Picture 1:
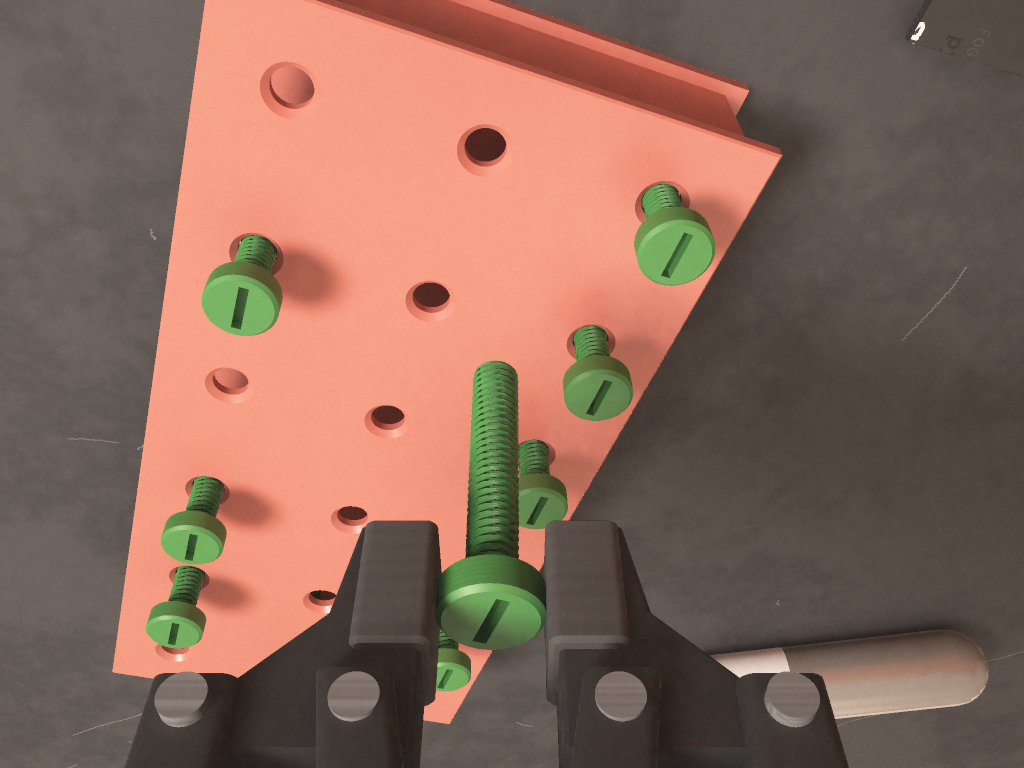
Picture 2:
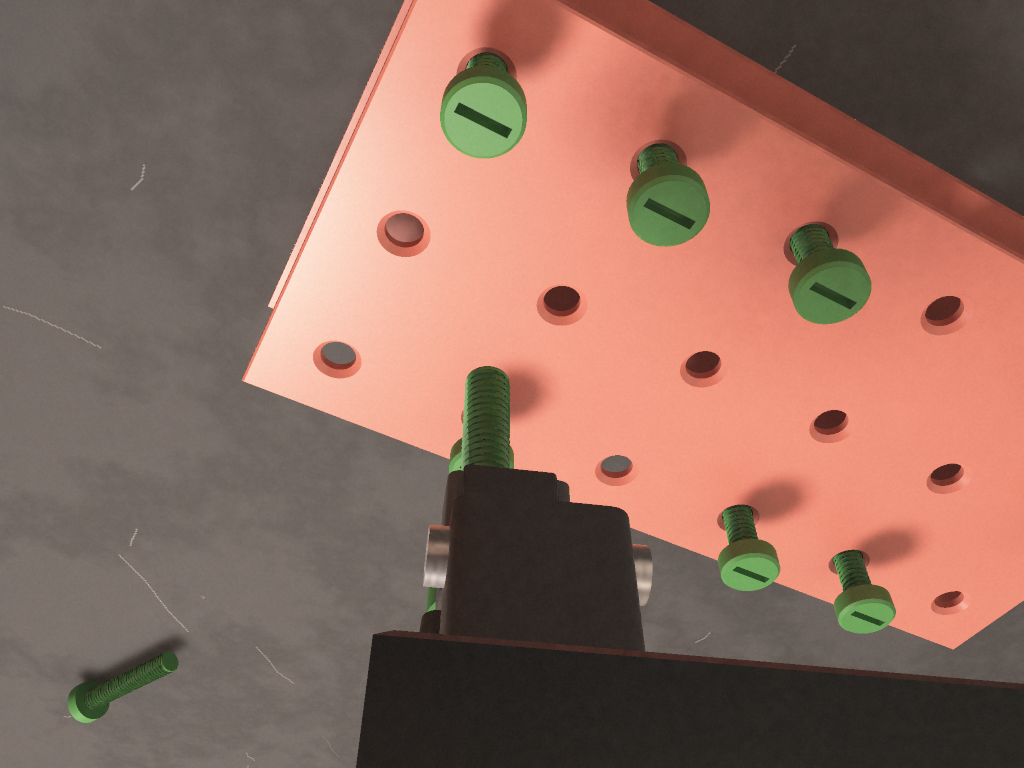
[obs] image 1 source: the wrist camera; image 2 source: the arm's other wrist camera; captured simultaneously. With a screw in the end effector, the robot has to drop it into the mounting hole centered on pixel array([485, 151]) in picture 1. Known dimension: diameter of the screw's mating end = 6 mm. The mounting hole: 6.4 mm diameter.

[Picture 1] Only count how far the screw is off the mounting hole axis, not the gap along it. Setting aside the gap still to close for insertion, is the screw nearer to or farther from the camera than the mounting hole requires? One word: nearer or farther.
farther

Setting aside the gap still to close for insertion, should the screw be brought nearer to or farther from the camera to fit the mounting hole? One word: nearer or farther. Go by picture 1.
nearer

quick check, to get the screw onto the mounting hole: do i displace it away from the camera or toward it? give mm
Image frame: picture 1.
toward the camera, 14.4 mm

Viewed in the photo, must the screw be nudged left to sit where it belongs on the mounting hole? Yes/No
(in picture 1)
Yes

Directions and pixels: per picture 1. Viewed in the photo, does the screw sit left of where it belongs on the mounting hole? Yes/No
No

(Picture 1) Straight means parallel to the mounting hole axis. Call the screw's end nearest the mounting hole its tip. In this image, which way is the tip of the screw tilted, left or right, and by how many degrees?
Right, 2 degrees
